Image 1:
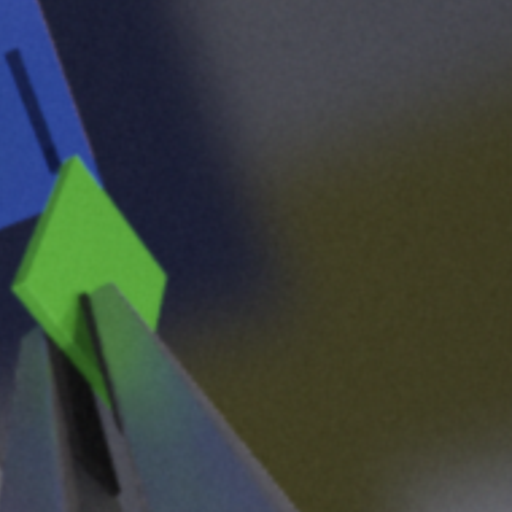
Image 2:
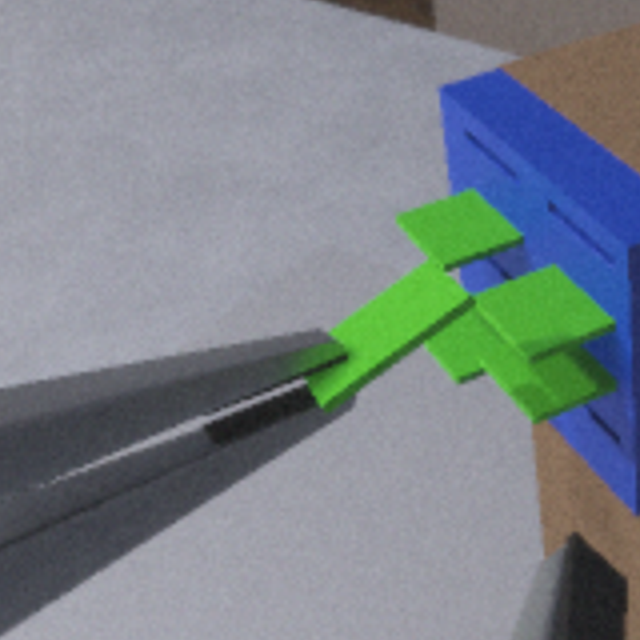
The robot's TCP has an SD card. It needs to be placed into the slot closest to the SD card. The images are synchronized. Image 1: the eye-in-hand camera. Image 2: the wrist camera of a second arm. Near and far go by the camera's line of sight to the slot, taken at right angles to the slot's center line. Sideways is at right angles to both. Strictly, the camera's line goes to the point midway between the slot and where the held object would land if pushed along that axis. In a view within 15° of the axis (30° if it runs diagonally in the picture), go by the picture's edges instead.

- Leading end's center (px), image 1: [116, 219]
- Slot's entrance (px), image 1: [35, 115]
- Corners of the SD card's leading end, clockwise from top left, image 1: [64, 160], [76, 153], [165, 275], [153, 281]
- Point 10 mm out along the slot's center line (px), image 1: [41, 136]
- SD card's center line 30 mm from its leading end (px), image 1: [78, 346]
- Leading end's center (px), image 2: [452, 280]
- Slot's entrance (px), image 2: [579, 233]
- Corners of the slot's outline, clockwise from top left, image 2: [548, 201], [612, 257], [612, 268], [548, 211]
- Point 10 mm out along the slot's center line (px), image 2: [534, 250]
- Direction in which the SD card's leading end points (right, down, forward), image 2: [0.79, -0.59, 0.15]
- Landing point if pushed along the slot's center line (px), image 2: [600, 225]
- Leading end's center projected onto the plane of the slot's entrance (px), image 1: [83, 142]
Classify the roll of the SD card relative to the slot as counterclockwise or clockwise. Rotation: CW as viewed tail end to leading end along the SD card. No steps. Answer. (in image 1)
Counterclockwise
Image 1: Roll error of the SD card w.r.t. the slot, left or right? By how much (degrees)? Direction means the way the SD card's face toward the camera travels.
Left, 16°
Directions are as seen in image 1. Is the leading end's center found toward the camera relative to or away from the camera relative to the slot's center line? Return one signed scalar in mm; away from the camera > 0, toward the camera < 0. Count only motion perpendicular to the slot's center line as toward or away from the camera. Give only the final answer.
8.2
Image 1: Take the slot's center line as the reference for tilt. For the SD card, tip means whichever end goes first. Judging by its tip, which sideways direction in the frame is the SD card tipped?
Right
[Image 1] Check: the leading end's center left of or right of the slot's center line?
Right
